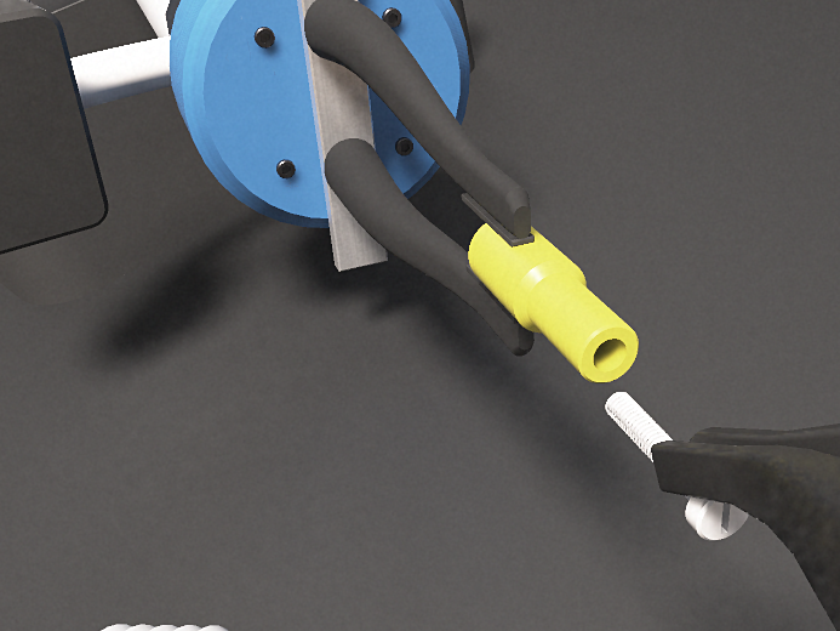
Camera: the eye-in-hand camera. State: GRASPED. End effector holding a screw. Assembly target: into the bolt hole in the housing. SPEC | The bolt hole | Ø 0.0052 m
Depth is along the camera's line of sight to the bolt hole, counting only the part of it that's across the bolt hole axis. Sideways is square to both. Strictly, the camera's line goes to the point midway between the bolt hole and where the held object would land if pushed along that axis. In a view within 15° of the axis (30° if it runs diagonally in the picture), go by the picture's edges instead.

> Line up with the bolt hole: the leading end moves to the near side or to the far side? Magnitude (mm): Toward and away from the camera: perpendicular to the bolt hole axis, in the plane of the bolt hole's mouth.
Near side, 5 mm
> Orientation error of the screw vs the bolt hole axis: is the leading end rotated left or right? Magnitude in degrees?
0°
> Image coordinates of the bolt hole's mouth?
(609, 355)
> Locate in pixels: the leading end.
(617, 403)
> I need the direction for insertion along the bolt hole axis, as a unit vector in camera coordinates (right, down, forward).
[-0.34, -0.47, 0.82]
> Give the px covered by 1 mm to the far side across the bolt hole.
5.4
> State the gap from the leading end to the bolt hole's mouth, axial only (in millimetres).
2 mm
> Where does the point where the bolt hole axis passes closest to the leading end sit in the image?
(617, 362)
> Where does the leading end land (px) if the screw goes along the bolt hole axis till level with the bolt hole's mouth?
(609, 395)
